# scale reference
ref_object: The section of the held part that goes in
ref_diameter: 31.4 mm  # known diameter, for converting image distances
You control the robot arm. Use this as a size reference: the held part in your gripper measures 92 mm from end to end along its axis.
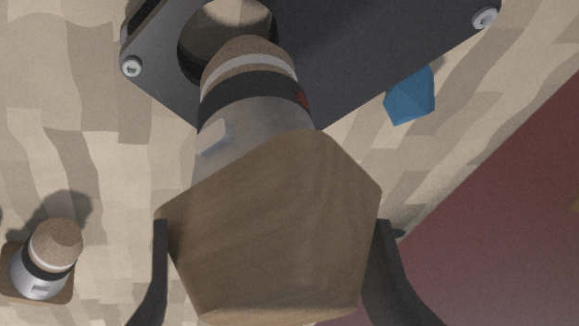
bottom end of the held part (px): (244, 62)
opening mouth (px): (227, 49)
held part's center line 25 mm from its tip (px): (250, 114)
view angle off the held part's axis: 38.2°
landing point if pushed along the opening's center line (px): (242, 53)

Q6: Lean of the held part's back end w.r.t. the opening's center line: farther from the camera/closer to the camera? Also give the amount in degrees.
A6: 1.2° farther

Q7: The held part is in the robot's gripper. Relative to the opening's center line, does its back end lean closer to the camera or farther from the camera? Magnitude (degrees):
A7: 1.2° farther

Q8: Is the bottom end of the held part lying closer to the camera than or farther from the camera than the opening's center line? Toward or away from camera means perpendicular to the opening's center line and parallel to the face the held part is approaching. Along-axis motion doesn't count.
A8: farther

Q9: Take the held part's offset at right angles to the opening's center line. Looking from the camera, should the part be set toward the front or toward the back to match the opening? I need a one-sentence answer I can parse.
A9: It should be set toward the front.

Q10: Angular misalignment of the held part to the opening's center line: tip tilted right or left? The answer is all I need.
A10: right

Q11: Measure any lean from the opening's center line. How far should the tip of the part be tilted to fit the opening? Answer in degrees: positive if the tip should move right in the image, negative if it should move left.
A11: -3.3°
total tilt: 3.5°
